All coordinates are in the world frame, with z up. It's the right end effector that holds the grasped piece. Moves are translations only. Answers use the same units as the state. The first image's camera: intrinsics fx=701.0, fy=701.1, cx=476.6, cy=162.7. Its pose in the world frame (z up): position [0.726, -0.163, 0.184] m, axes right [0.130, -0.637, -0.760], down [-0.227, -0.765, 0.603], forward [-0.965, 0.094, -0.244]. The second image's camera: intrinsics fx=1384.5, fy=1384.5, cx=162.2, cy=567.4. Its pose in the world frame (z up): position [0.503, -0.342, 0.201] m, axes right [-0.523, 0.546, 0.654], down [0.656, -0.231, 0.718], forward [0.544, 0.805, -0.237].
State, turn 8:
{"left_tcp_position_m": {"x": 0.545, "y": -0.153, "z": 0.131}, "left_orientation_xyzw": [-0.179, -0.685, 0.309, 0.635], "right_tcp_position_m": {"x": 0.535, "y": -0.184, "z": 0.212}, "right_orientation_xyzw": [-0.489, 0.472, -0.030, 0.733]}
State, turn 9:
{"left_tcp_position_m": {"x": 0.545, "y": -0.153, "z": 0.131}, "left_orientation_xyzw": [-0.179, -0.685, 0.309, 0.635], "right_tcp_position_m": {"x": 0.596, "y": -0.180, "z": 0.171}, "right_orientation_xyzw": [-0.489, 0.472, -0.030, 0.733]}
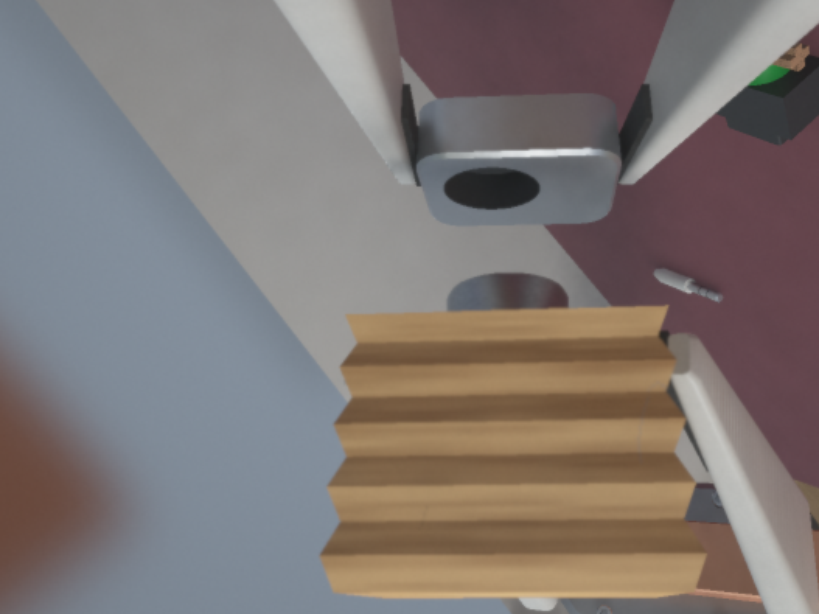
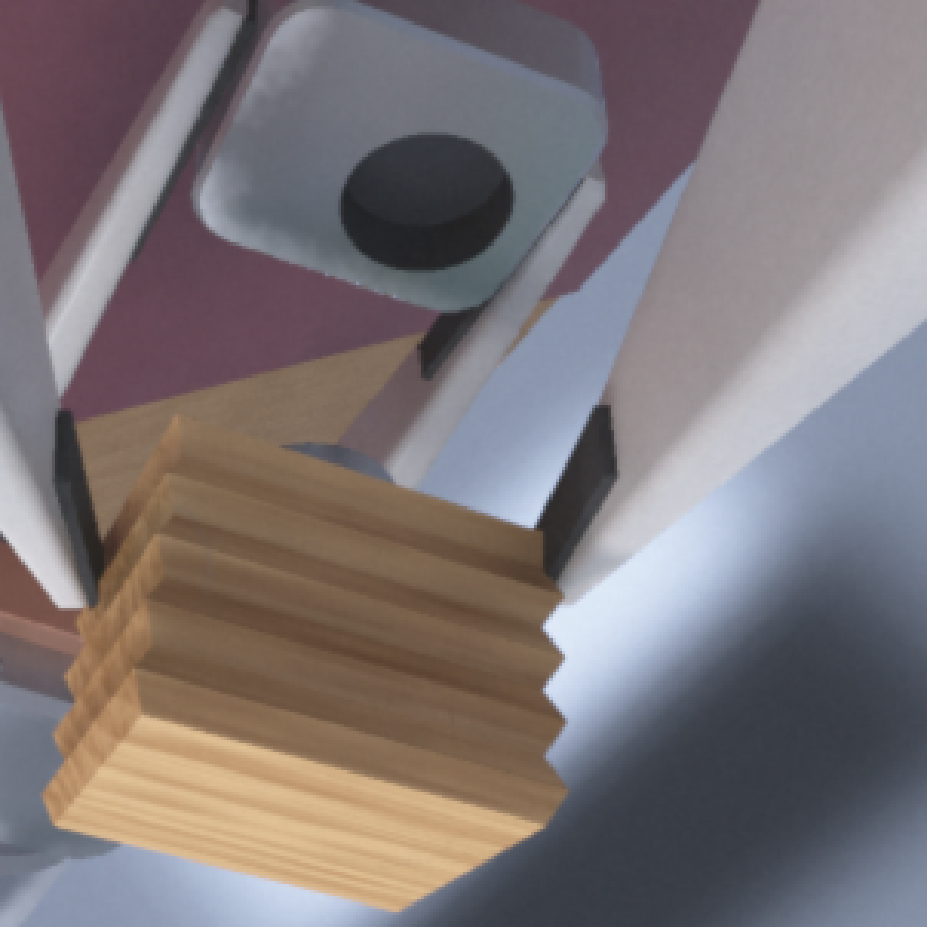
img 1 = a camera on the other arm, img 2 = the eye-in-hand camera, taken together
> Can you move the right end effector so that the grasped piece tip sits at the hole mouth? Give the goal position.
{"x": 0.563, "y": -0.160, "z": 0.152}
